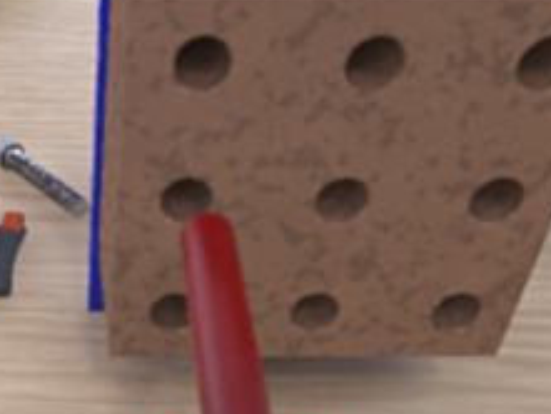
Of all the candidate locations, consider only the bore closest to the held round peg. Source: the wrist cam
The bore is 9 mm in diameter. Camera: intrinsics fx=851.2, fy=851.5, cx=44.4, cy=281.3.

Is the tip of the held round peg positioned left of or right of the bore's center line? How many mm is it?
right, 1.8 mm

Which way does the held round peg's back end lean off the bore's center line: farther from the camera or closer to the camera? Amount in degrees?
farther, 2 degrees

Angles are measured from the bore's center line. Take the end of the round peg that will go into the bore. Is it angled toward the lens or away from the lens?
Toward the lens

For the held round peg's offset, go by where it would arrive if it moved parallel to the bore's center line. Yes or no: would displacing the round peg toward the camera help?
No

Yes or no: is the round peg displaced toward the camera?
Yes
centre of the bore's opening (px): [186, 201]
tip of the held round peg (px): [207, 235]
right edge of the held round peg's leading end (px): [234, 228]
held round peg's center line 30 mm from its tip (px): [228, 372]
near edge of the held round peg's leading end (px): [201, 213]
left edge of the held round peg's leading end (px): [180, 241]
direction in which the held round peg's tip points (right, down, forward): [0.05, -0.63, 0.77]
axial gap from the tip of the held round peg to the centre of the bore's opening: 13.0 mm
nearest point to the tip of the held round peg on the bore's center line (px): [197, 244]
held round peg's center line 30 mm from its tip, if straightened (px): [243, 364]
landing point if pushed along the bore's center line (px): [195, 192]
